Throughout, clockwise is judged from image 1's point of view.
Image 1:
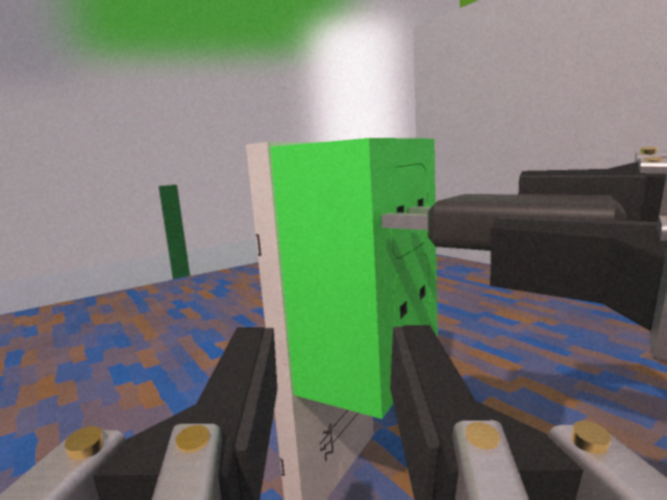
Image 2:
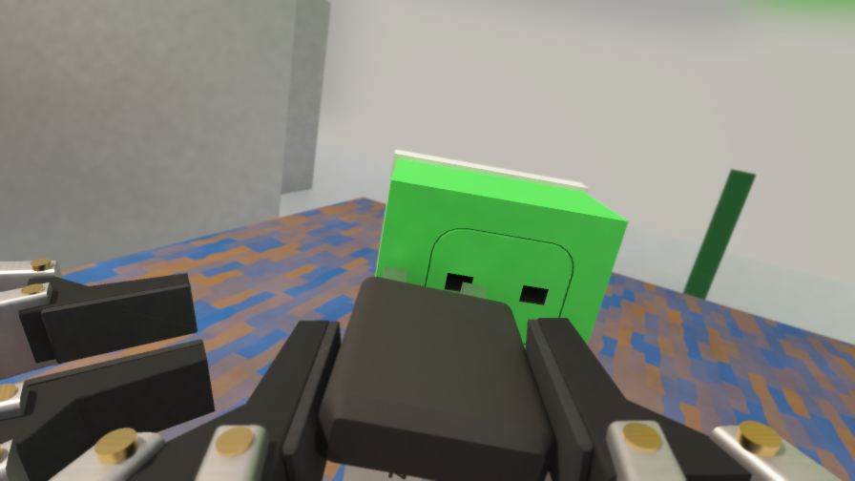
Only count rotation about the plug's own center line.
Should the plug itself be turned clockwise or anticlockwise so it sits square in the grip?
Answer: anticlockwise
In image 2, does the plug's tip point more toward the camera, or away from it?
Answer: away
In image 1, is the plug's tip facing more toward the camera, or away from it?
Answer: away
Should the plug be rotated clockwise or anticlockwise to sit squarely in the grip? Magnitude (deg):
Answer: anticlockwise, 13°
